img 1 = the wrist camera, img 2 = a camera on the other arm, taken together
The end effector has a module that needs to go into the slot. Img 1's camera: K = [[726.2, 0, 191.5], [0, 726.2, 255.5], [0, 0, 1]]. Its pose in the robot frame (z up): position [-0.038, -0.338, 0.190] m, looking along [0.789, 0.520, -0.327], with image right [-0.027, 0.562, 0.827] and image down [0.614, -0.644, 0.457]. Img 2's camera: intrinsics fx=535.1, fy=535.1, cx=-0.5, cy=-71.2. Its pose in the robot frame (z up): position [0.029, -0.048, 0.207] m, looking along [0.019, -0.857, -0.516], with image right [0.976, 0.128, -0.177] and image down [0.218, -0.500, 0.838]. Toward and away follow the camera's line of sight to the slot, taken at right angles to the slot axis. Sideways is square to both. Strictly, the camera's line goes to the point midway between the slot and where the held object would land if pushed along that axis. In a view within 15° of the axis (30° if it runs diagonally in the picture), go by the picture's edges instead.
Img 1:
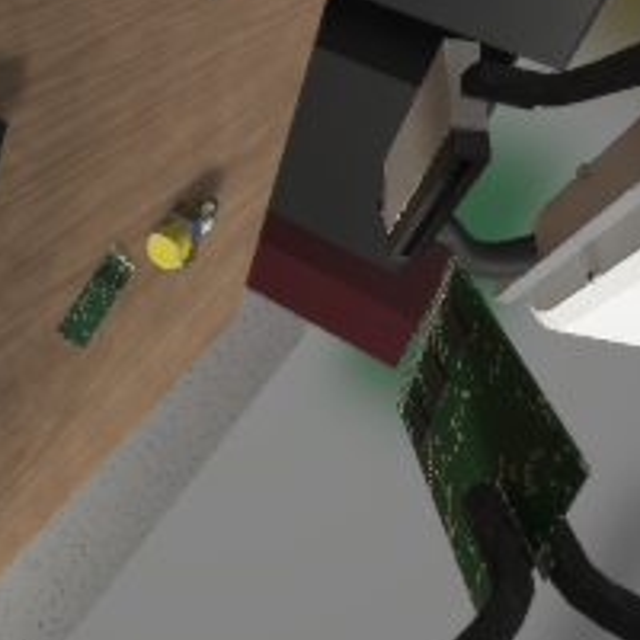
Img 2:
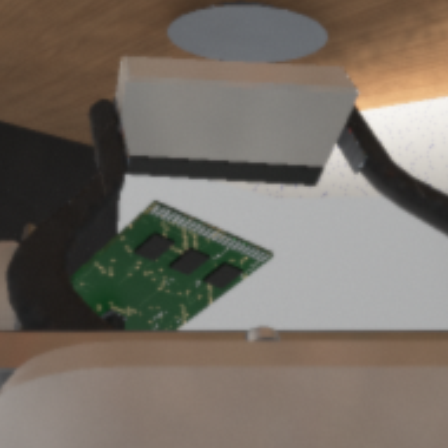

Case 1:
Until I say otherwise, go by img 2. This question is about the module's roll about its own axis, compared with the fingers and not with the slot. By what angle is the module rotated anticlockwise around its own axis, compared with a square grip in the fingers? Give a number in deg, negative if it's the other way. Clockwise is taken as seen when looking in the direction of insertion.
-9

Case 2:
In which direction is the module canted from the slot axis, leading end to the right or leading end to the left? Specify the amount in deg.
Right, 24°

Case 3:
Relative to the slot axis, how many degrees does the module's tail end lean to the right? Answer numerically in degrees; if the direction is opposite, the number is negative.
-24

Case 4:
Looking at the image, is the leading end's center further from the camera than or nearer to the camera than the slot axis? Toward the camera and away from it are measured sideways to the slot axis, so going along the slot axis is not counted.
Further

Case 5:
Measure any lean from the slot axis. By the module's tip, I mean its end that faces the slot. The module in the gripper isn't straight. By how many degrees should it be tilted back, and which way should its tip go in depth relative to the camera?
21°, tip toward the camera

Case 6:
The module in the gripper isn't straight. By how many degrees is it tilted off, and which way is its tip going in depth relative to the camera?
21°, tip away from the camera

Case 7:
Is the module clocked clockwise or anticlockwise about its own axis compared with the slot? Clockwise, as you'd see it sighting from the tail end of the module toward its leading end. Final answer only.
Clockwise
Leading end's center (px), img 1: (424, 335)
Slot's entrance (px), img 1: (433, 215)
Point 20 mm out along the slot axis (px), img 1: (437, 286)
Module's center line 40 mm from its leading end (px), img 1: (483, 458)
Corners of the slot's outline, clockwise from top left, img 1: (461, 161), (475, 163), (410, 258), (399, 257)
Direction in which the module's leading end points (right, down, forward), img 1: [-0.03, -0.53, 0.84]
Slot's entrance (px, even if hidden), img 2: (208, 165)
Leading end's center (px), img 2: (216, 228)
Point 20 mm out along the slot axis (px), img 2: (195, 210)
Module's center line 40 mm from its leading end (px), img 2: (135, 296)
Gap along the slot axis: 29.7 mm
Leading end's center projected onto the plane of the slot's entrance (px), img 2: (238, 164)
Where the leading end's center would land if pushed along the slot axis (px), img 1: (418, 231)

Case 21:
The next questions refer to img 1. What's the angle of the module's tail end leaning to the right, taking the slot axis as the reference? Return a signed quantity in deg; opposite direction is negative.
15

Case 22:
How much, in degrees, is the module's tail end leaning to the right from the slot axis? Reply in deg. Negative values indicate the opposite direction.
15

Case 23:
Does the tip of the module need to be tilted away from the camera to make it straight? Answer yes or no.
no

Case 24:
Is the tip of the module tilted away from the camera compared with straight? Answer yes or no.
yes
